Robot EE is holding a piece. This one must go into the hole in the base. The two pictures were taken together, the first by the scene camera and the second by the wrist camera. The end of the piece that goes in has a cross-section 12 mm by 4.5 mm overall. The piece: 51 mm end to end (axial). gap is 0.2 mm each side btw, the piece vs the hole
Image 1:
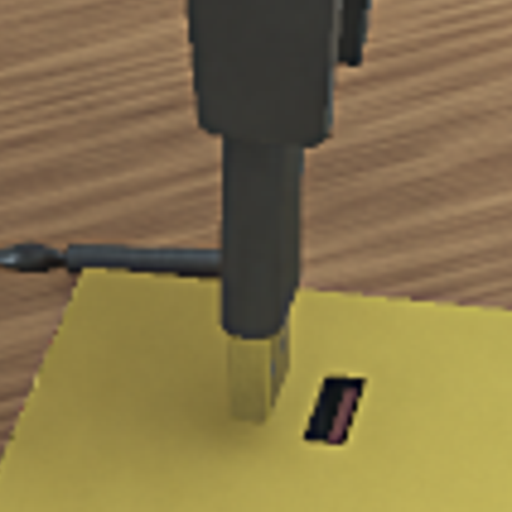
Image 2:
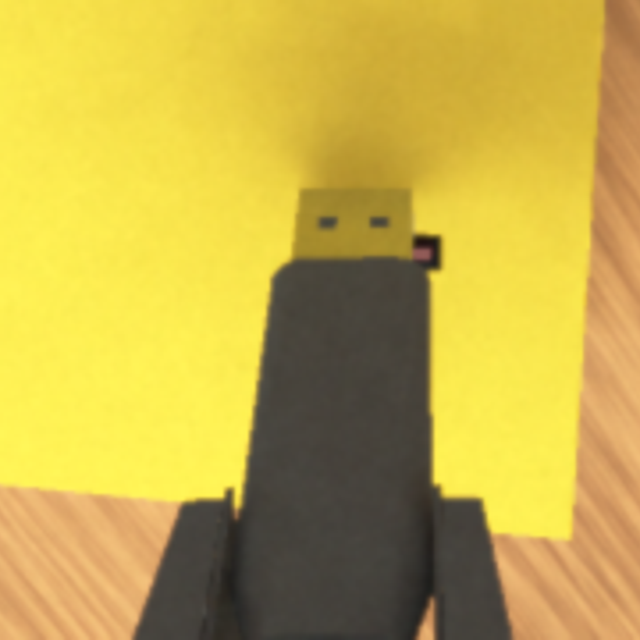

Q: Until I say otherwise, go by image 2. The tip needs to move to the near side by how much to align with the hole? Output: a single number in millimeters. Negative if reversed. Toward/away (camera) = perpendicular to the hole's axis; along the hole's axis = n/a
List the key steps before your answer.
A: Image 2: tip at (356, 204), hole at (386, 249)
Image 1: tip at (259, 394), hole at (334, 409)
Let g be the gap along the axis, d the offset away from image 2's camera, and s the offset to the right in image 2
s ≈ -4.2 mm
In image 2 it looks -3.8 mm out along the axis: 0.62 g + 0.78 d + 0.02 s = -3.8
In image 1 it looks 2.2 mm out along the axis: 0.78 g - 0.26 d + 0.57 s = 2.2
Solving: g = 3.4 mm, d = -7.5 mm
So: -7.5
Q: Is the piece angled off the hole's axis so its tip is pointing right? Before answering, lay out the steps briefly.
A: Tip at (356, 204)
30 mm back along its center line: (341, 431)
If it were straight, that would be at (303, 418)
The difference has a component of 40.0 px right
At about 11.64 px/mm, that's 40.0 / 11.64 = 3.4 mm
Its back end leans asin(3.4 / 30) = 7° that way, so its tip points left
So: No
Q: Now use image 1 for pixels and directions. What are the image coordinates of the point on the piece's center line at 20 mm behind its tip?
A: (261, 245)
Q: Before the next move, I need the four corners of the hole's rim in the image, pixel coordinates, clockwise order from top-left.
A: (325, 374), (367, 378), (344, 445), (301, 441)
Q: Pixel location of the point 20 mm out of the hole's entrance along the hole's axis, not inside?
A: (327, 271)
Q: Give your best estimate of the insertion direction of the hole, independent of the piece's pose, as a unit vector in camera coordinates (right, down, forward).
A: [0.03, 0.76, 0.65]
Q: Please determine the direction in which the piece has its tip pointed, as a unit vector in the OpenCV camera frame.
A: [-0.03, 0.82, 0.57]
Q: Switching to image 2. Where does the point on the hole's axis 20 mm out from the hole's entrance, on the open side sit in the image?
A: (359, 382)
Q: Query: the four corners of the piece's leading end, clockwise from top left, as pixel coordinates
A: (298, 187), (412, 186), (413, 220), (300, 221)
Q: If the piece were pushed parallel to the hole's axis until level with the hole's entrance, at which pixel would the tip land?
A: (361, 185)
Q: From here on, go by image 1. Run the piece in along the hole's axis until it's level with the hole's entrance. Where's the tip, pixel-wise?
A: (260, 417)
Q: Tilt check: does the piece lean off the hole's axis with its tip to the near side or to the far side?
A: Near side
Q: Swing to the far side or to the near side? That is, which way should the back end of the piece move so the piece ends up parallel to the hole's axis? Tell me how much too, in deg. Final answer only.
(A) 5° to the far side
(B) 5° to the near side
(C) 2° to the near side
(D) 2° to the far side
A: B
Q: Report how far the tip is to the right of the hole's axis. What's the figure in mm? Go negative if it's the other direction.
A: -8.5
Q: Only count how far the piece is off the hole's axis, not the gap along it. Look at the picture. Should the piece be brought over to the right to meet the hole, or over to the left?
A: right
